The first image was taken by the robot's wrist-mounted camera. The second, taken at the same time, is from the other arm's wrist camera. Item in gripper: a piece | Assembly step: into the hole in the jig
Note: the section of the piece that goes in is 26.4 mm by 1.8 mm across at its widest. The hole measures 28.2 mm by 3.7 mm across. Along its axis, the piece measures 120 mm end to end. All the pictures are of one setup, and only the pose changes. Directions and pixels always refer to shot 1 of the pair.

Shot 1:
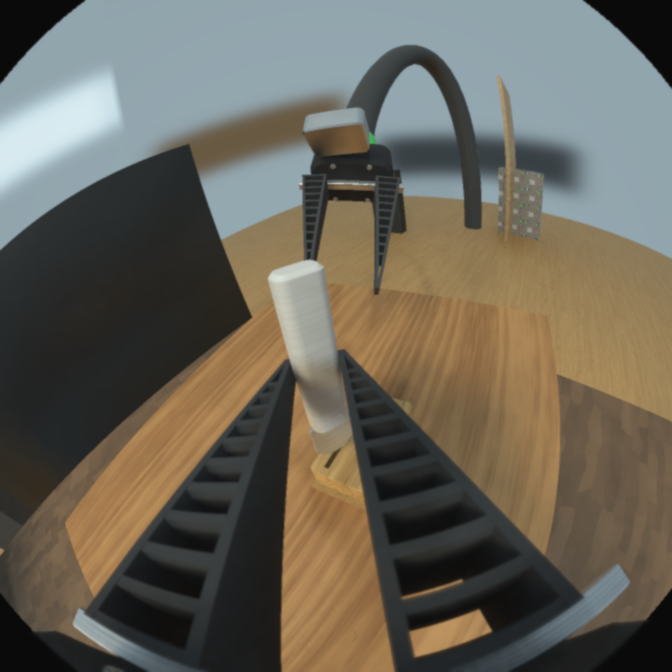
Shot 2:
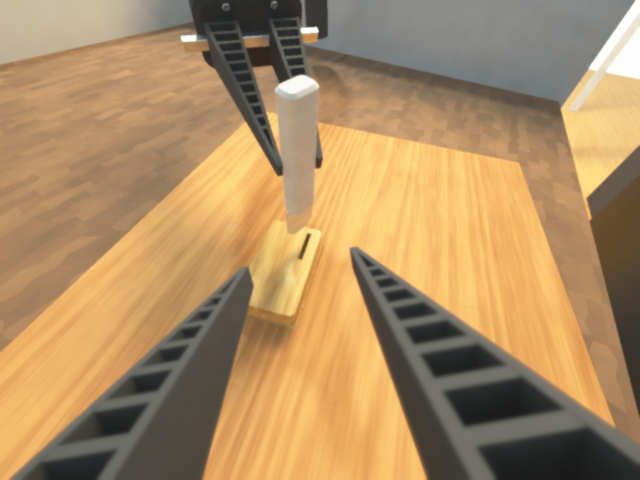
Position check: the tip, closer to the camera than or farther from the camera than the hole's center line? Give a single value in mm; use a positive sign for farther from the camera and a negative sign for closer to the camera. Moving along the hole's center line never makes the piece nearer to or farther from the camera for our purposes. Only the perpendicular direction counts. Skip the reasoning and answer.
-7.4
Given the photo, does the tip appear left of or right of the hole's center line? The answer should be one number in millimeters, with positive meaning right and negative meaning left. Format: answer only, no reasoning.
0.8
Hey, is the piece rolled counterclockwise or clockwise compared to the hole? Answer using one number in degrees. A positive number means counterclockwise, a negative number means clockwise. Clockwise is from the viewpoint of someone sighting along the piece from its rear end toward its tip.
-29

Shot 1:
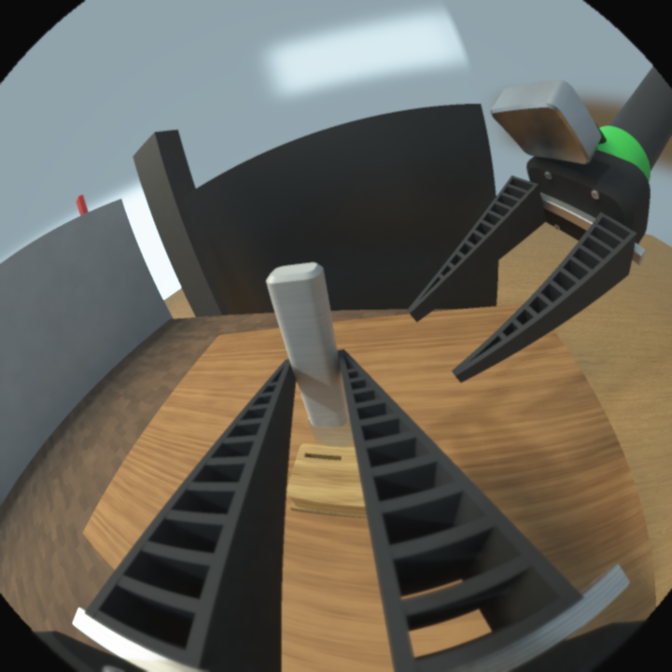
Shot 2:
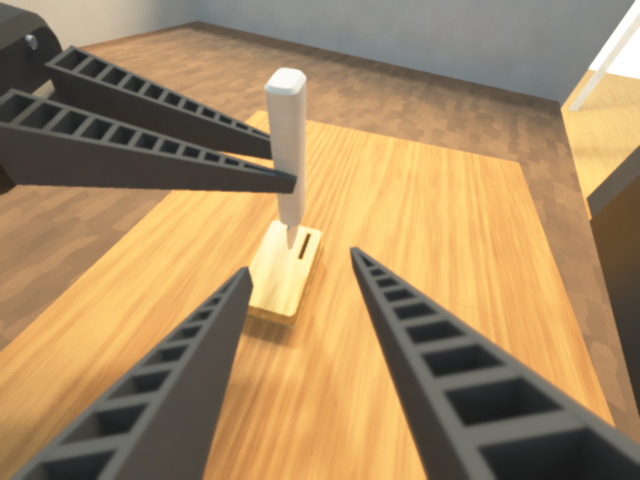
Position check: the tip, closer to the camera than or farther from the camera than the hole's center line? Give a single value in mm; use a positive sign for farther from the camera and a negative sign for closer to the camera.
-10.0
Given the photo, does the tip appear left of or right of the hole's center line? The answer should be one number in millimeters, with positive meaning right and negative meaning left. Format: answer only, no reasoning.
11.7
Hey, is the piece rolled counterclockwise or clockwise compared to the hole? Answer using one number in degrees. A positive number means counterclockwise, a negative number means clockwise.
2

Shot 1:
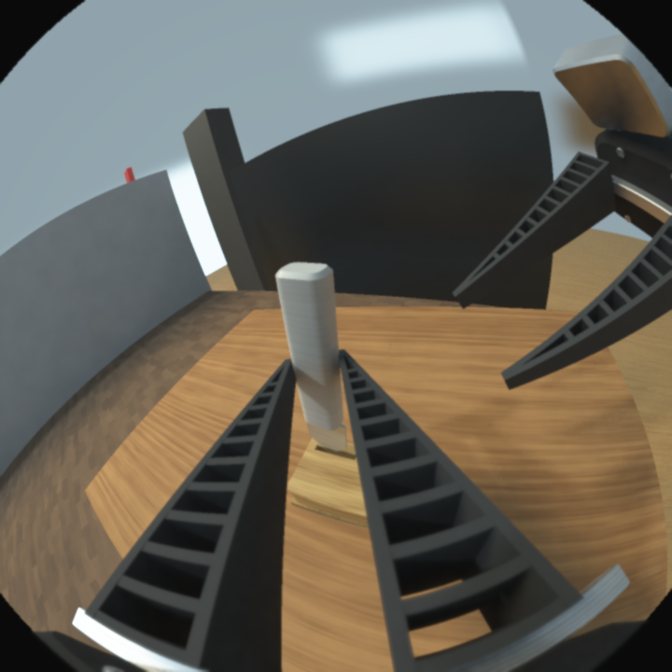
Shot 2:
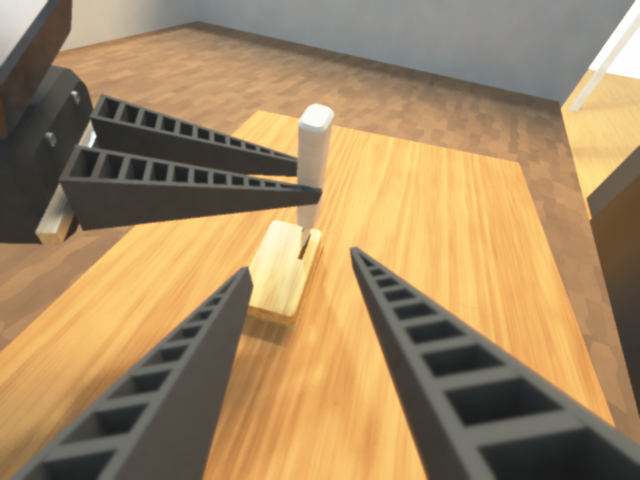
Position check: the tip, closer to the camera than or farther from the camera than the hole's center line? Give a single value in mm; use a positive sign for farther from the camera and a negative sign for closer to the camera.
2.9
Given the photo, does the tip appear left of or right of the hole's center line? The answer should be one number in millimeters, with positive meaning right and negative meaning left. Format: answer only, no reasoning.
-3.5
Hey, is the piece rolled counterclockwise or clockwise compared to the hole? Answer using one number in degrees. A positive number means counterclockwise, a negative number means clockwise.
-5

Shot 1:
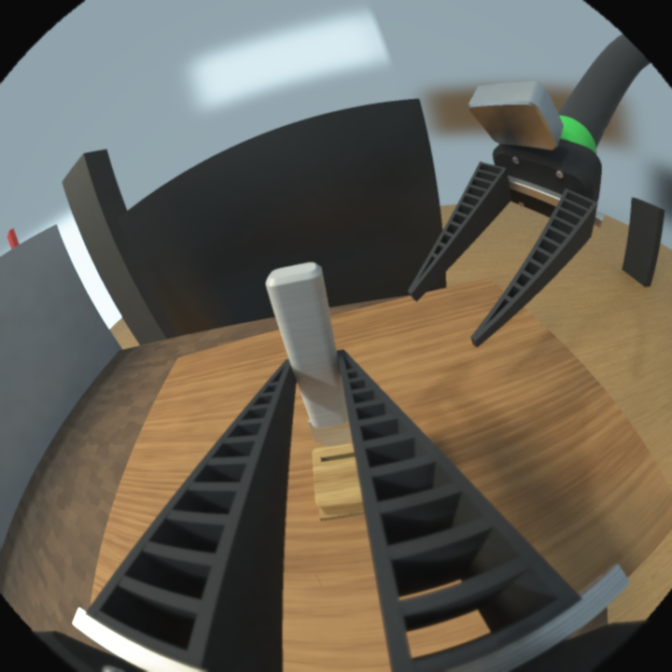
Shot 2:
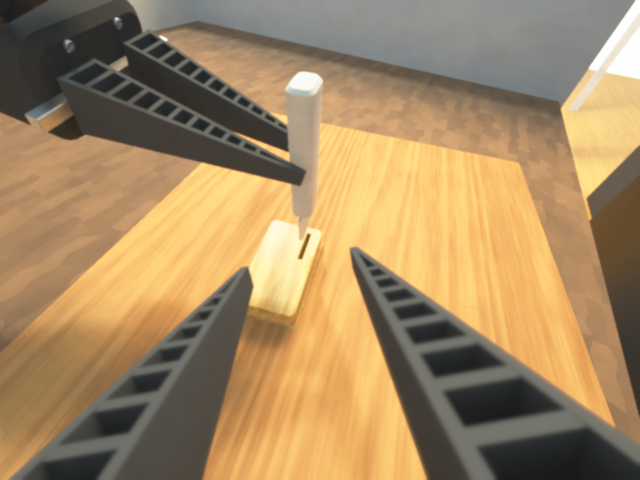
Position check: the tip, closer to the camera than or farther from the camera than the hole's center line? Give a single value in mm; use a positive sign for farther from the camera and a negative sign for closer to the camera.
0.0
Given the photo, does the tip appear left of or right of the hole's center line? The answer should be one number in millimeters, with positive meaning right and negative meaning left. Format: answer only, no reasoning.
0.0
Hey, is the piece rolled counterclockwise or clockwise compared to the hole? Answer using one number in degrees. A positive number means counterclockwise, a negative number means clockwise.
0

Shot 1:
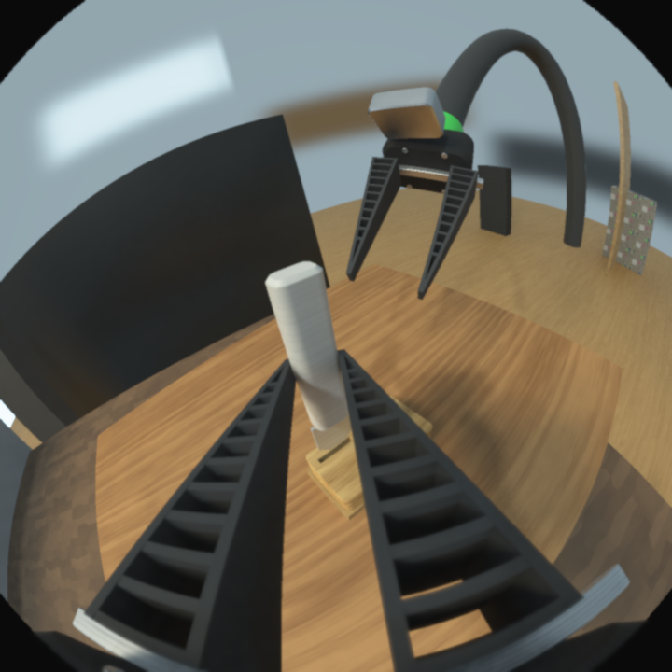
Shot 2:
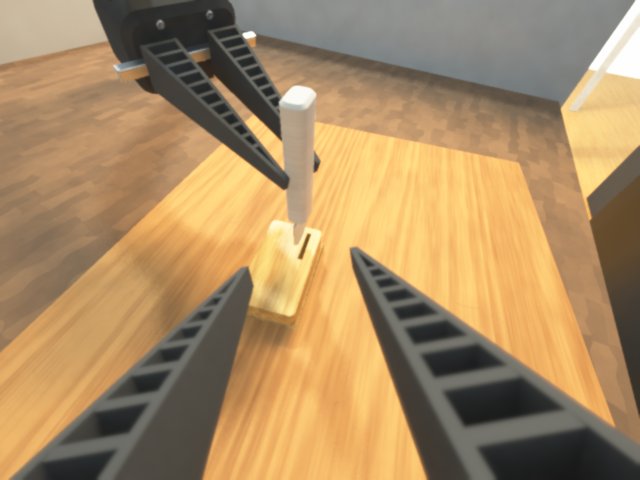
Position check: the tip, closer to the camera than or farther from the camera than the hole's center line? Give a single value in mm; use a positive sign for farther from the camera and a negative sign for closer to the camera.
-2.6
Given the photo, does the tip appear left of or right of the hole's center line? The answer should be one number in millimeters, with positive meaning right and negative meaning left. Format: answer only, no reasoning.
2.2
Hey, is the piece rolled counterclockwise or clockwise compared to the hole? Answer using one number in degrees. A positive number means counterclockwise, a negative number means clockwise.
-3

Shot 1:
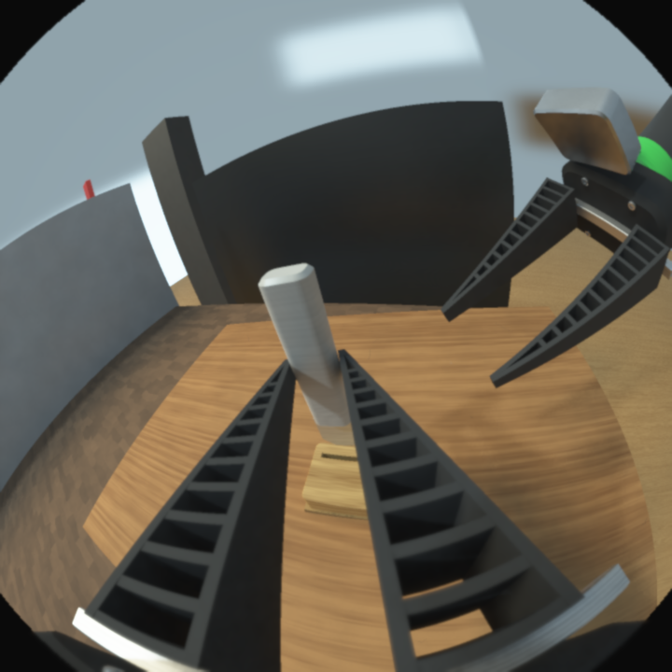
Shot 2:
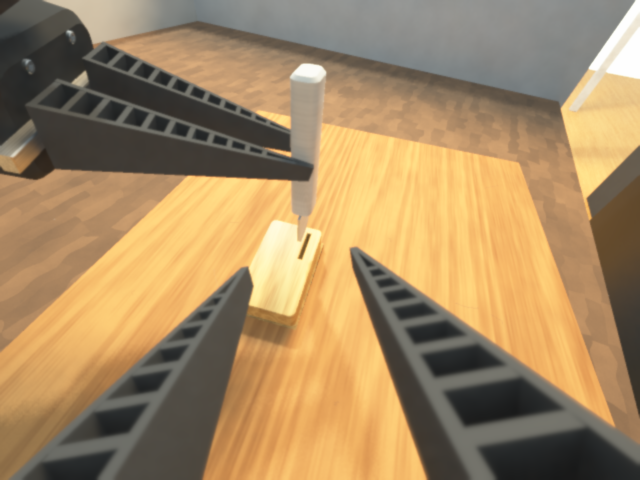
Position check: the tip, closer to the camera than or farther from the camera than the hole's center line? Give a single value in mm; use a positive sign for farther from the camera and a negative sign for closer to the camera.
-1.8
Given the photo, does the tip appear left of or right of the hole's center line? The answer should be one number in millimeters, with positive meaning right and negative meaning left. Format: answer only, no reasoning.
4.3
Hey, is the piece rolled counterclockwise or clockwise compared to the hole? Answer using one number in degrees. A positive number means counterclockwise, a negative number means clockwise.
1
